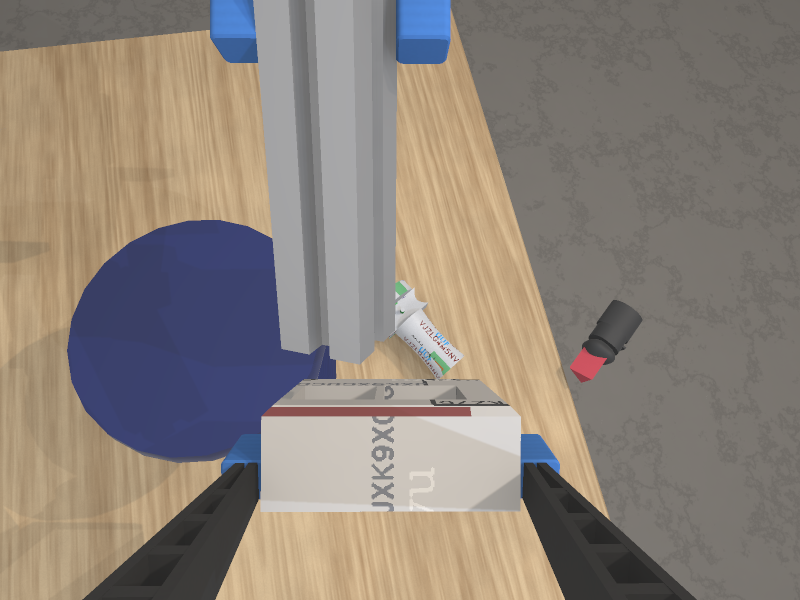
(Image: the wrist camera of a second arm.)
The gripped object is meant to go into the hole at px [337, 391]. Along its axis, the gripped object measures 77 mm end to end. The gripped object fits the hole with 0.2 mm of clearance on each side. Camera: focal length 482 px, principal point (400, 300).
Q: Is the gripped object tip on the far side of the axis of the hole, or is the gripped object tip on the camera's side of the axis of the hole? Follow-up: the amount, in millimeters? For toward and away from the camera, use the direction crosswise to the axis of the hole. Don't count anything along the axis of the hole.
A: 11.4 mm to the camera's side

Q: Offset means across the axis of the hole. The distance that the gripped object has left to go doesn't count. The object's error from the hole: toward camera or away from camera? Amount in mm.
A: Toward camera, 11.4 mm.

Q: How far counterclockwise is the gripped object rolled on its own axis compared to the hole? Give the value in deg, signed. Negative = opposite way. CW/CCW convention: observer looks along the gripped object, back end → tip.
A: -22

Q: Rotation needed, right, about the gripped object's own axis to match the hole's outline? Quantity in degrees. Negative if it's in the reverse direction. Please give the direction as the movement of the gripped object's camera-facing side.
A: 22

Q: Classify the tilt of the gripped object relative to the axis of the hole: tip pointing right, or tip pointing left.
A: Right

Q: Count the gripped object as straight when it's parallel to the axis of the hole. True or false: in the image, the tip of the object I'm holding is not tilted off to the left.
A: True

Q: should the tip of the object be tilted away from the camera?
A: no

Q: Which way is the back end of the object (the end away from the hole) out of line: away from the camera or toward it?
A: Toward it

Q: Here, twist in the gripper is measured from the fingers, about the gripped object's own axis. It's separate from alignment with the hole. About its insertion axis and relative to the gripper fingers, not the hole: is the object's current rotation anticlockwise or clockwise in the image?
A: clockwise

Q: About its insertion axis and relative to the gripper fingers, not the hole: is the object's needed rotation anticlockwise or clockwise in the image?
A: anticlockwise
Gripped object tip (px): (340, 339)
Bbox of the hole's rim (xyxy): [290, 385, 377, 399]
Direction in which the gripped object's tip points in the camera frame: [-0.01, 0.94, 0.34]
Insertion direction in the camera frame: [0.00, 1.00, -0.01]

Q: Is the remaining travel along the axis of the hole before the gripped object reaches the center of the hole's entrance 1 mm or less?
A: No
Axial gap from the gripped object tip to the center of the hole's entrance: 14.7 mm
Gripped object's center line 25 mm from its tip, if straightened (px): (341, 235)
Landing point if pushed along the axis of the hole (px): (340, 400)
